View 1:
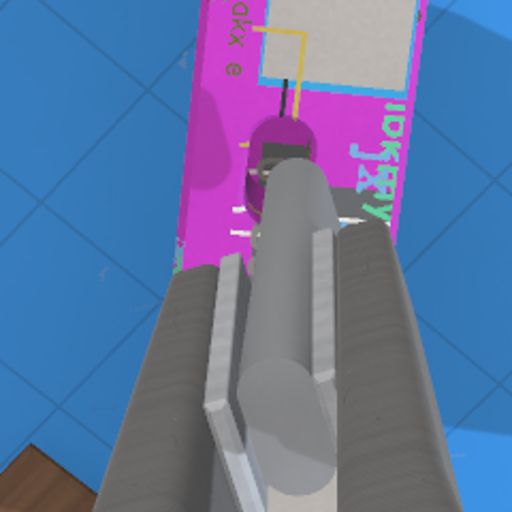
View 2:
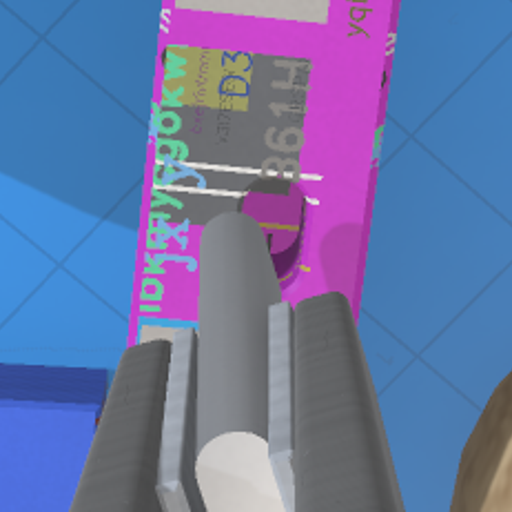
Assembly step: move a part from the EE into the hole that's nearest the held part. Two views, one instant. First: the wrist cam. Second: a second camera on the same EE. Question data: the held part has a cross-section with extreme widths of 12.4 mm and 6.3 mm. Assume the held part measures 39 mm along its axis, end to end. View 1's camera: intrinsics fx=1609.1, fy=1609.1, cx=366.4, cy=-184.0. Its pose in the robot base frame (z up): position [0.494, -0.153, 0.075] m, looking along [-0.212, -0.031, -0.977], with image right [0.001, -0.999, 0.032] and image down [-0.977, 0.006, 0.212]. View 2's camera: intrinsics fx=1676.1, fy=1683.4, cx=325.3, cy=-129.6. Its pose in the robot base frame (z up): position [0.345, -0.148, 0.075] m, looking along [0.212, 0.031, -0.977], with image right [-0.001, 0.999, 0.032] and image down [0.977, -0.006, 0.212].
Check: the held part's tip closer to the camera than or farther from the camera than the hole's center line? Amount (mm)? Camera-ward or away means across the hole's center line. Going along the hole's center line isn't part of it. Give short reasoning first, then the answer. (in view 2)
View 2: tip at (241,268), hole at (271,238)
View 1: tip at (305,213), hole at (277,175)
Let g be the gap along the axis, d the offset away from view 2's camera, and s the offset to the right in view 2
s ≈ -3.0 mm
In view 2 it looks 2.9 mm out along the axis: 0.42 g + 0.91 d + 0.02 s = 2.9
In view 1 it looks 3.7 mm out along the axis: 0.42 g - 0.91 d + 0.03 s = 3.7
Solving: g = 8.0 mm, d = -0.5 mm
Answer: closer, 0.5 mm
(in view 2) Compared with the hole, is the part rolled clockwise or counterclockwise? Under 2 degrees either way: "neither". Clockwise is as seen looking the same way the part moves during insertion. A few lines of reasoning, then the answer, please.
Across its tip, its midline runs from (210,277) to (271,260)
Matched to the hole, that would run from (209,266) to (272,271)
So it's rolled about 22° counterclockwise
Answer: counterclockwise
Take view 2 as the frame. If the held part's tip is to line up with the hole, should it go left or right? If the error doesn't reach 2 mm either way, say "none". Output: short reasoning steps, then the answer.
Tip at (241,268), hole at (271,238)
Gap along the axis ≈ 8.1 mm
Pushed straight in, it lands at (242,234)
Its miss has a component of 29.4 px left
Scale that way ≈ 9.65 px/mm
Offset = 29.4 / 9.65 = 3.0 mm
Answer: right
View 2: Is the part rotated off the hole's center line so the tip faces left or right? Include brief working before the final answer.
Tip at (241,268)
30 mm back along its center line: (246,437)
If it were straight, that would be at (234,432)
The difference has a component of 11.6 px right
At about 12.28 px/mm, that's 11.6 / 12.28 = 0.9 mm
Its back end leans asin(0.9 / 30) = 2° that way, so its tip points left
Answer: left
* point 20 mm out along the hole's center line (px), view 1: (272,264)
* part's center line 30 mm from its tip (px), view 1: (292,367)
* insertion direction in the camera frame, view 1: [-0.03, -0.21, 0.98]
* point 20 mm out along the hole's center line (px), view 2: (271,331)
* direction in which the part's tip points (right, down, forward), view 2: [-0.06, -0.23, 0.97]
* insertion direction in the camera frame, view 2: [-0.03, -0.21, 0.98]
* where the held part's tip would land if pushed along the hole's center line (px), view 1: (305,179)
